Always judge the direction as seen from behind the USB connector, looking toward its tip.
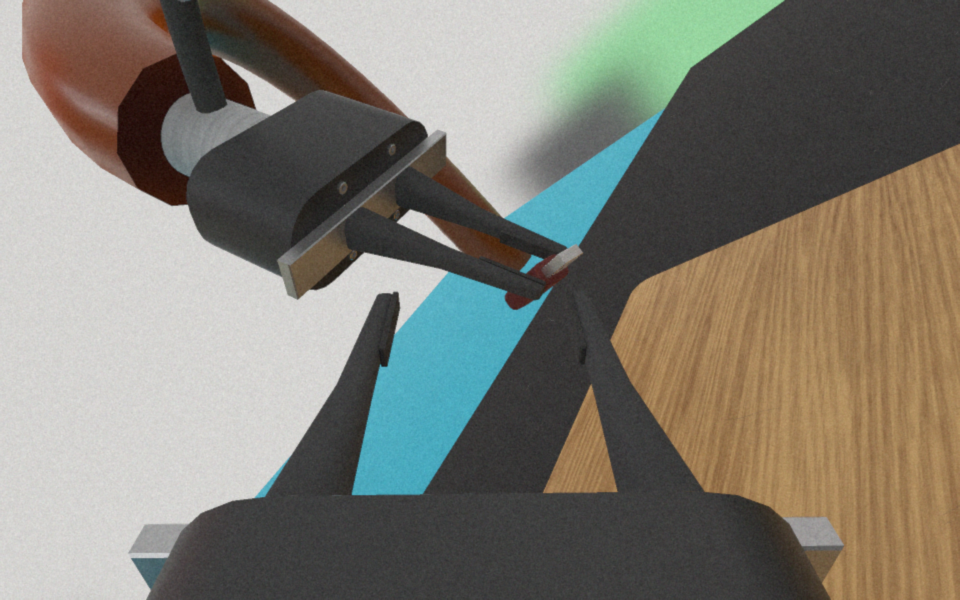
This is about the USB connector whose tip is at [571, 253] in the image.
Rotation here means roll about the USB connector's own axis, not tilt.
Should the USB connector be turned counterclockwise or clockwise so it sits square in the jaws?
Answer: clockwise
